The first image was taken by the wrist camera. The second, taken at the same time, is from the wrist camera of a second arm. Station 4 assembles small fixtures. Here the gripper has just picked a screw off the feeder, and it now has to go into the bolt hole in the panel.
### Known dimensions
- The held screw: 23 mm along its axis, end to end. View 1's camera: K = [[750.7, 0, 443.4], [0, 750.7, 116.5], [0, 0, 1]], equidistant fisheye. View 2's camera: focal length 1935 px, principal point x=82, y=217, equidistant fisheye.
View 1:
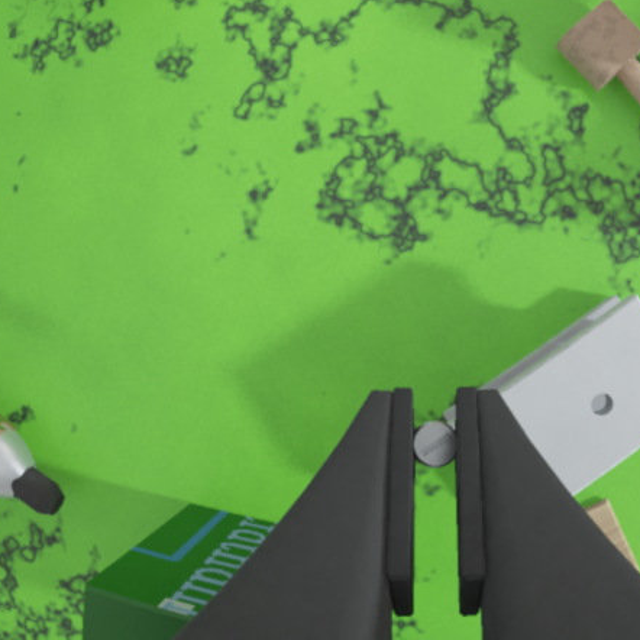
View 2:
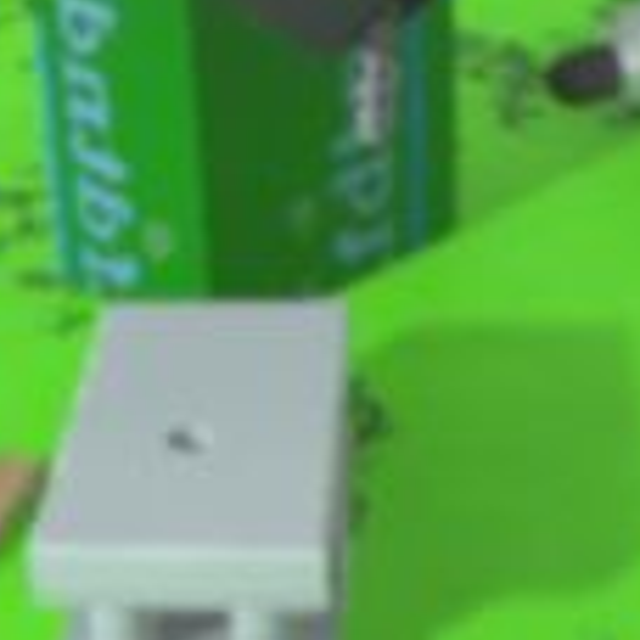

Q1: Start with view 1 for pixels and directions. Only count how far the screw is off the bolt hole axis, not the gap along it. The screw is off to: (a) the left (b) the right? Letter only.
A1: a

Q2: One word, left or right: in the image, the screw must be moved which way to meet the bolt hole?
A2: right

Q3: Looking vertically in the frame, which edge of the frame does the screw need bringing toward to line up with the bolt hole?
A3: The top edge

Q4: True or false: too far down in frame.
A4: True

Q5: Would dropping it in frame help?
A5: No

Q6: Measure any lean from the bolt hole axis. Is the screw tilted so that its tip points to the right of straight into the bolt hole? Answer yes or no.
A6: no

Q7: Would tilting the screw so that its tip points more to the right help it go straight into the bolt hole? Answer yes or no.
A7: yes

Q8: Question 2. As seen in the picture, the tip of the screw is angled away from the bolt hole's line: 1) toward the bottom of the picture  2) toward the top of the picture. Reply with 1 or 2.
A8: 1

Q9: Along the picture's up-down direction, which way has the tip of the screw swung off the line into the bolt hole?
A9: Downward

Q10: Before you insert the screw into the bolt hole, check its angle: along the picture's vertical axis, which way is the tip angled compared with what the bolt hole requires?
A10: Down
